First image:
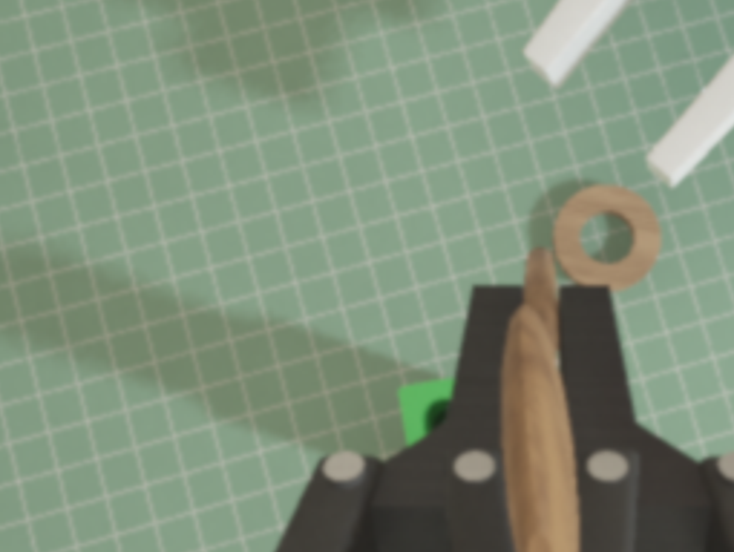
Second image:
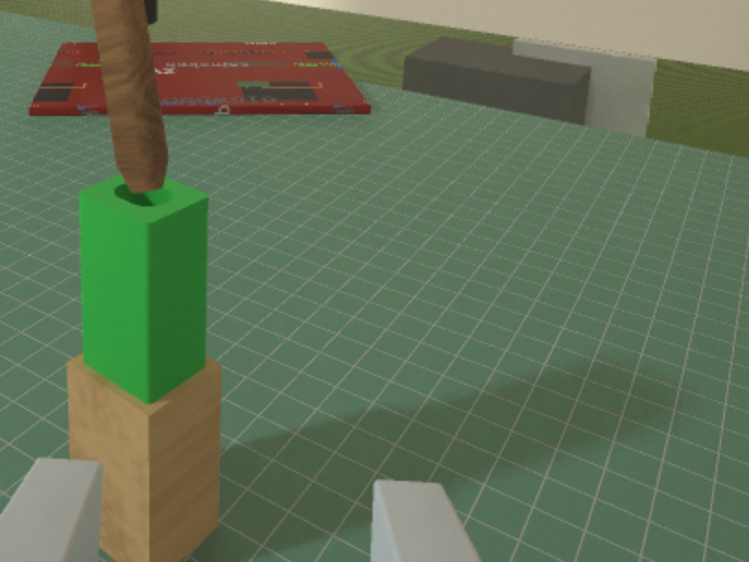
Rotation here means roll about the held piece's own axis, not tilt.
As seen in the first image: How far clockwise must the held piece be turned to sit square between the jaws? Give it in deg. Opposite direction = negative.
7
